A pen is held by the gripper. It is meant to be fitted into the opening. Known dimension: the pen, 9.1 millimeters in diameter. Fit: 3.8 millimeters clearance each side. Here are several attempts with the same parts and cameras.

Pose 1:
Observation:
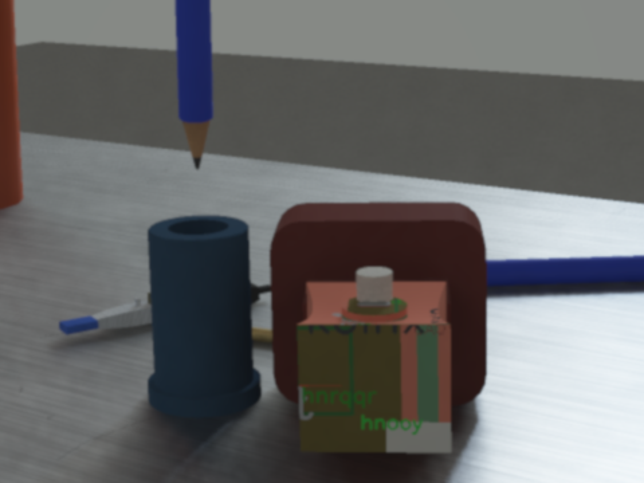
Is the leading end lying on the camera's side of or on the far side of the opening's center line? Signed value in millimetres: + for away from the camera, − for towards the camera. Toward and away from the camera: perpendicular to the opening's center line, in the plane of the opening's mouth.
-6.0
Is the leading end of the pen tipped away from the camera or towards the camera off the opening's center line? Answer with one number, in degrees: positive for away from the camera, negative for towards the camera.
11
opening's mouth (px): (198, 227)
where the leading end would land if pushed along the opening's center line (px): (200, 232)

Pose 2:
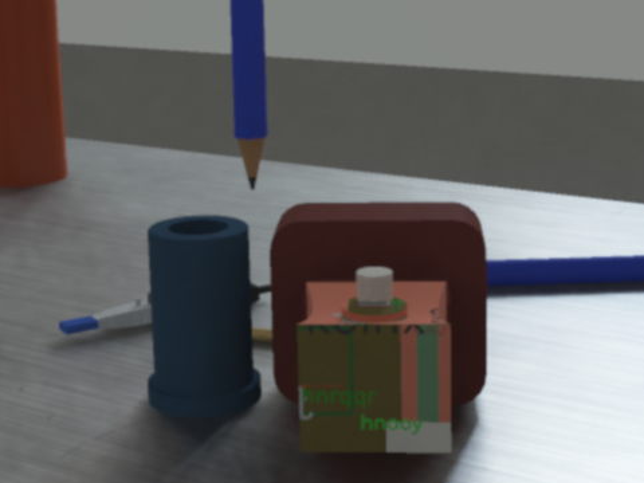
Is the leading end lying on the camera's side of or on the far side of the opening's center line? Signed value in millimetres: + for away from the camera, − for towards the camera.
2.7
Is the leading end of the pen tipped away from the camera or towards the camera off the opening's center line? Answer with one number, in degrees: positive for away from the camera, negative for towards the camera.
0
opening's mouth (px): (198, 227)
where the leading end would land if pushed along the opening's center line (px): (253, 222)

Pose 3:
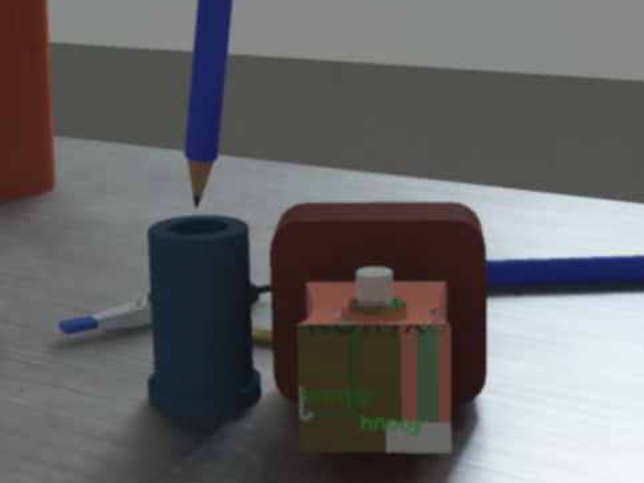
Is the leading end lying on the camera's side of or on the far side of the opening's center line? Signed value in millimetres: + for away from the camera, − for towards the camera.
1.4
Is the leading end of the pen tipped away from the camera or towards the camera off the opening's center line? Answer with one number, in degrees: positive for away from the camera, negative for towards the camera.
9
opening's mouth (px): (198, 227)
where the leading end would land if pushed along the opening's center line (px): (197, 225)

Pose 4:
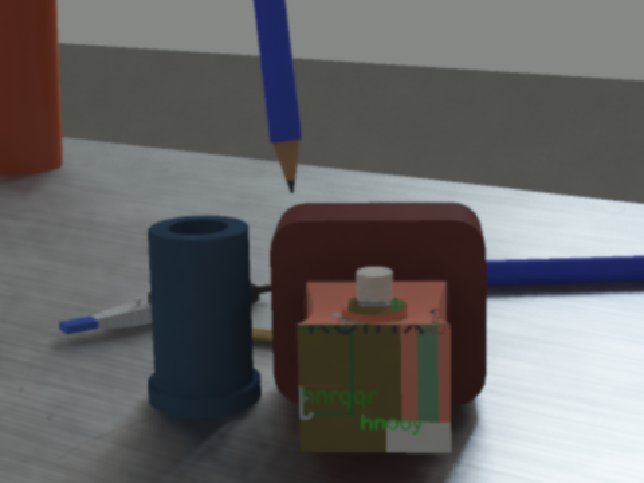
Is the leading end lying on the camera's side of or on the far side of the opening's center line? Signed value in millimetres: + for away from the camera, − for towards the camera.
11.7
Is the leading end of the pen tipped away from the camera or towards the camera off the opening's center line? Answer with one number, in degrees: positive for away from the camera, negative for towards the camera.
-8
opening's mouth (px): (198, 227)
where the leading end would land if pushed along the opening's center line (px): (292, 213)

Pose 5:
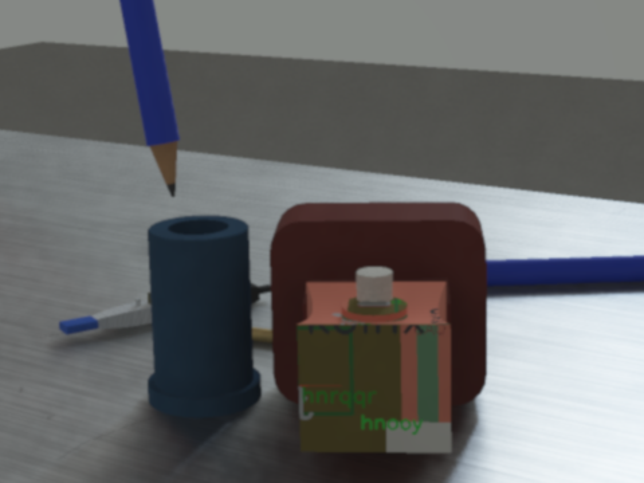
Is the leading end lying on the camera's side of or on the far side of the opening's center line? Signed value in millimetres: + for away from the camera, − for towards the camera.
-0.6
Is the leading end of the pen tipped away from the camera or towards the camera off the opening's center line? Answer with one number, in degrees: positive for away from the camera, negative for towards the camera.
-8
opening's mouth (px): (198, 227)
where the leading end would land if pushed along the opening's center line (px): (174, 228)

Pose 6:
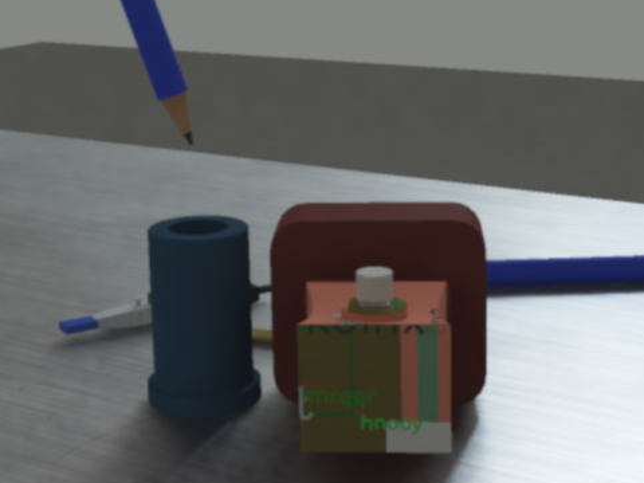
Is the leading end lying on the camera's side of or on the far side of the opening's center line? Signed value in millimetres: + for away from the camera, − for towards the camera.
14.5
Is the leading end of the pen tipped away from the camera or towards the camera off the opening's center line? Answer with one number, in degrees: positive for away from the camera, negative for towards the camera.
-4
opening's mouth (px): (198, 227)
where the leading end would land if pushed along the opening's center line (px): (194, 214)

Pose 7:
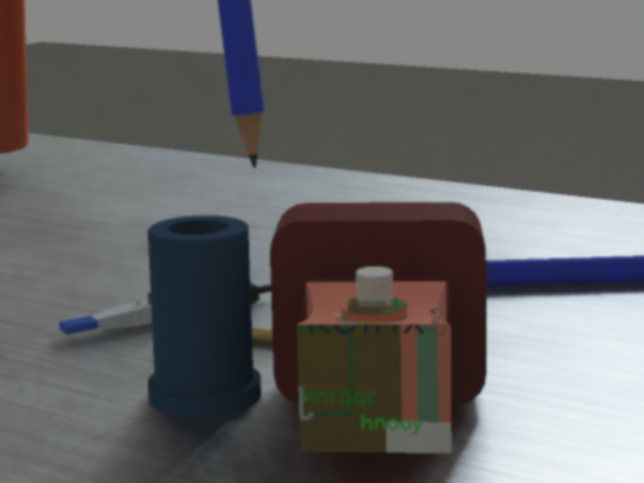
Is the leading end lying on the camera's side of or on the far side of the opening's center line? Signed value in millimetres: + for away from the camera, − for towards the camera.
1.4
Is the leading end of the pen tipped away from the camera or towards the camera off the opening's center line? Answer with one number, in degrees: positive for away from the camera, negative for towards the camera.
-6
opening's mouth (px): (198, 227)
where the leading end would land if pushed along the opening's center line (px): (256, 223)

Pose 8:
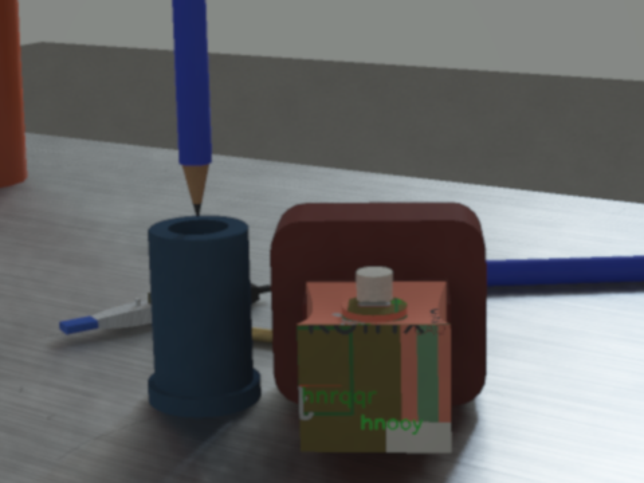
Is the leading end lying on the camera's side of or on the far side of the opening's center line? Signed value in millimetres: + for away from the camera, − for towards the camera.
0.0
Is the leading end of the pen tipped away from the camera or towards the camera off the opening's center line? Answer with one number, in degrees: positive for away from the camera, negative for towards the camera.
0
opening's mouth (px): (198, 227)
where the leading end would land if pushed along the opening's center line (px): (198, 227)
